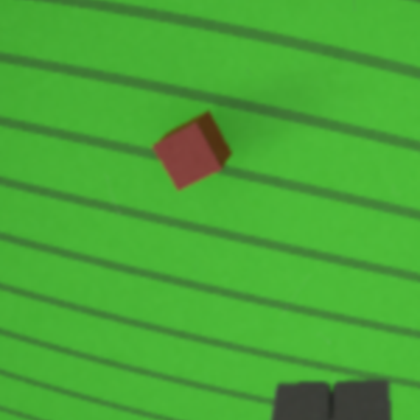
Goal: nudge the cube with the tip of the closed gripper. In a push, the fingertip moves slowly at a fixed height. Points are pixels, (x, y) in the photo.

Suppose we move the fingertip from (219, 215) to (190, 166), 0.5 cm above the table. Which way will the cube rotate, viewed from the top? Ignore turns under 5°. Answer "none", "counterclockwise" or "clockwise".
clockwise
